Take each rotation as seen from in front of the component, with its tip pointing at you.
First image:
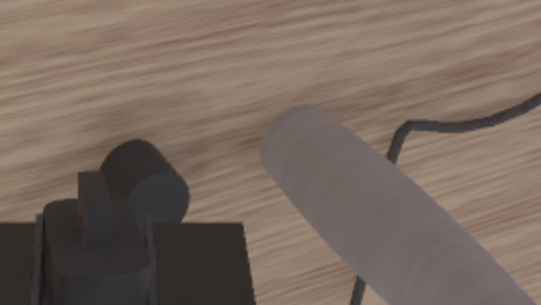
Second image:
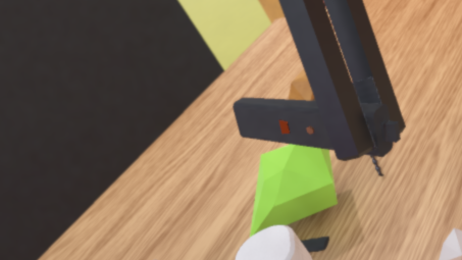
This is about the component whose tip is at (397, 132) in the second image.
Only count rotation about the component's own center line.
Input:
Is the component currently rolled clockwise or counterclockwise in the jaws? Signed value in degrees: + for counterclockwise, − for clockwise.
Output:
7
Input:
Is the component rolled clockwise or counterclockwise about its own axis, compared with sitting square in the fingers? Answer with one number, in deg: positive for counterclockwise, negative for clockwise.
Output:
7
